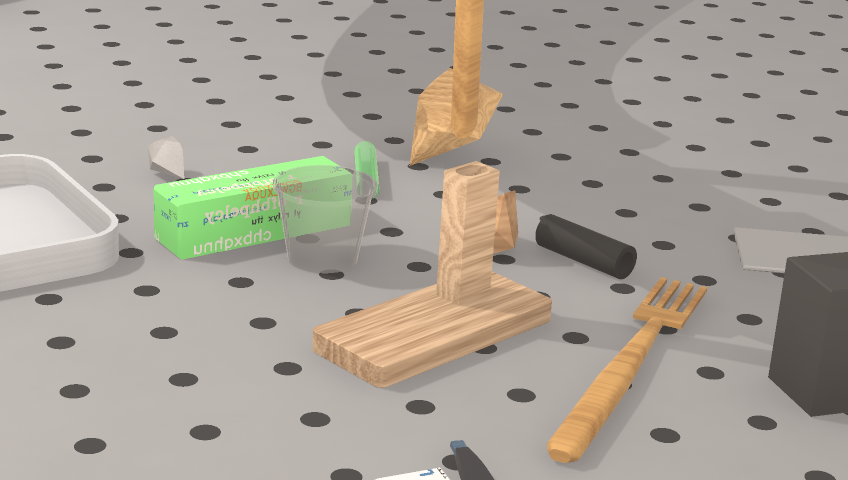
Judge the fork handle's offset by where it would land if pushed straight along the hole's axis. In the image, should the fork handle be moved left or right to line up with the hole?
Right
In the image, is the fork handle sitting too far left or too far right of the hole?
Left
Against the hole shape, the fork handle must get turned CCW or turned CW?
CW
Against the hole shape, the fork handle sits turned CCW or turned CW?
CCW
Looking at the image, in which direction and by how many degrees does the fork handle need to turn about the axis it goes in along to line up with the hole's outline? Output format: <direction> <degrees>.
clockwise 9
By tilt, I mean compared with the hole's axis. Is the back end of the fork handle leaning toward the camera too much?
Yes
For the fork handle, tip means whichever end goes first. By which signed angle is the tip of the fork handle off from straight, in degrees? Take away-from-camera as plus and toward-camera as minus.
+6°
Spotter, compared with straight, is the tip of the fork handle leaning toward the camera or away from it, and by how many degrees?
Away from the camera, 6°
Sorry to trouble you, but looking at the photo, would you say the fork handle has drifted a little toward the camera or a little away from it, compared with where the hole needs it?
away
